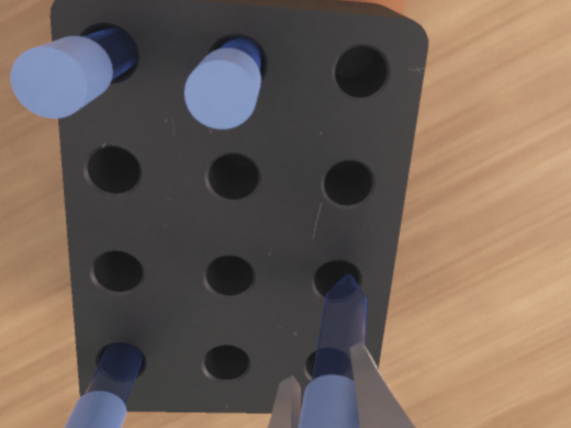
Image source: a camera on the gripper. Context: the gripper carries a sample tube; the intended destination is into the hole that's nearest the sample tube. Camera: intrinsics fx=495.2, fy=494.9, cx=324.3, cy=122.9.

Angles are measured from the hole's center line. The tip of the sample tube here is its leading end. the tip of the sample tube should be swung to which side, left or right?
left
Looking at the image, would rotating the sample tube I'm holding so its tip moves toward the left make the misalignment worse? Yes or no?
No
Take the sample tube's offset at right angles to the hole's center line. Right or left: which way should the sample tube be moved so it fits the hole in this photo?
left
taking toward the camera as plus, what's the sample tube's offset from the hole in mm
+1 mm
